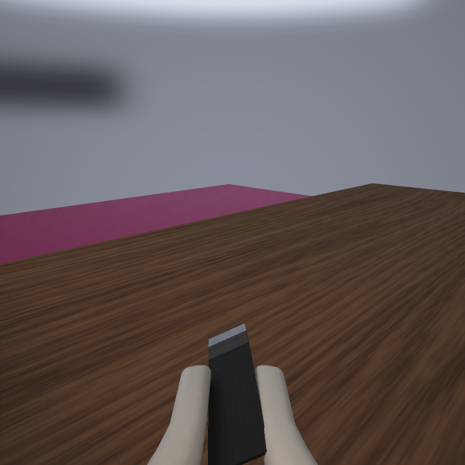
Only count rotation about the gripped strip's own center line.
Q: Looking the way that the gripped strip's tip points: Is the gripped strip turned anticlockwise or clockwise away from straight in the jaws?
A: anticlockwise
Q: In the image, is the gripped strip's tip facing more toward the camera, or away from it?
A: away
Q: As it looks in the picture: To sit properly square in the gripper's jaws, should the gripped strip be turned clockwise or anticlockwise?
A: clockwise
